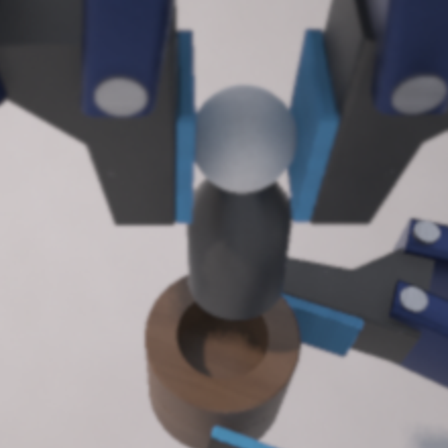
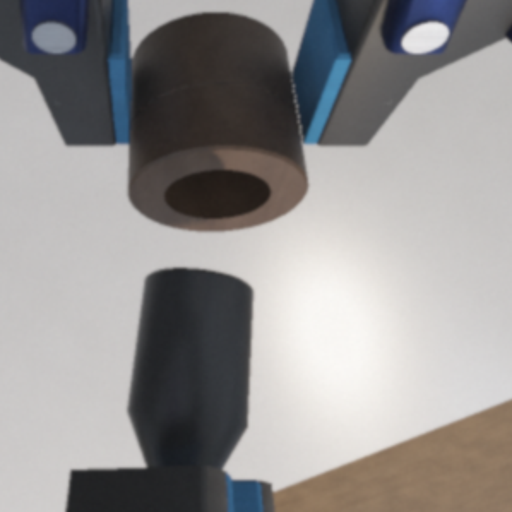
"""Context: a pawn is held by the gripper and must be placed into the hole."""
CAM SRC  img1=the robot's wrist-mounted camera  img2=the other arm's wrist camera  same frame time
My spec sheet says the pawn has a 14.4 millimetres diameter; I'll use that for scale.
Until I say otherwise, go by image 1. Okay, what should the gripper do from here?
Swing the pawn's rear end 4° to the right and 8° nearer to the camera, pivoting on its leading end. Shift the pawn 0.8 mm to the left and 3.1 mm nearer to the camera. Then guide it straight in.
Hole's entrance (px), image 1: (222, 335)
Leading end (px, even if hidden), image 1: (235, 282)
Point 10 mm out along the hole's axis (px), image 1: (226, 307)
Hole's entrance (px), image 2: (217, 196)
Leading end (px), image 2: (199, 282)
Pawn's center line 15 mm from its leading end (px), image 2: (187, 407)
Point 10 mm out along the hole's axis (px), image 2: (221, 262)
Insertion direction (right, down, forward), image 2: [0.00, -0.84, 0.55]
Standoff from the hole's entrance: 12.9 mm
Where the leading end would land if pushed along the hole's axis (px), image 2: (195, 195)
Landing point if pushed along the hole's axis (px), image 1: (230, 319)
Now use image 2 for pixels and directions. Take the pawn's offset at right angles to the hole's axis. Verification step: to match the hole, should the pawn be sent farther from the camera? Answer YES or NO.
YES
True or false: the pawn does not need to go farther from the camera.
False
